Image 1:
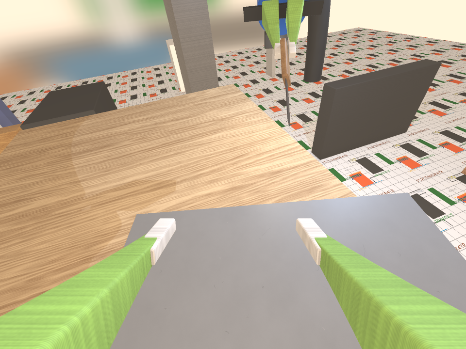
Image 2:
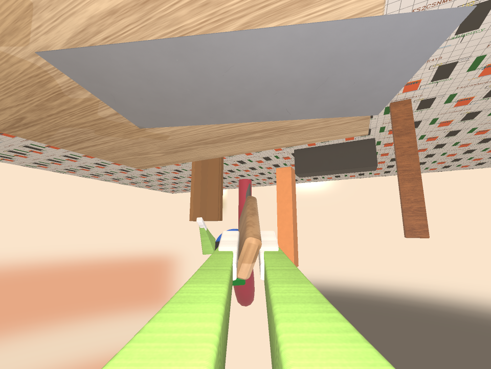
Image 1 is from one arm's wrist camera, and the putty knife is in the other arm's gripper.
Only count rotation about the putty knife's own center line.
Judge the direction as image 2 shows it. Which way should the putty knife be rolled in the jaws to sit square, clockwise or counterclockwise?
Counterclockwise

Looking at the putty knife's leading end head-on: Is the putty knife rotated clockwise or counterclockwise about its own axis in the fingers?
Counterclockwise
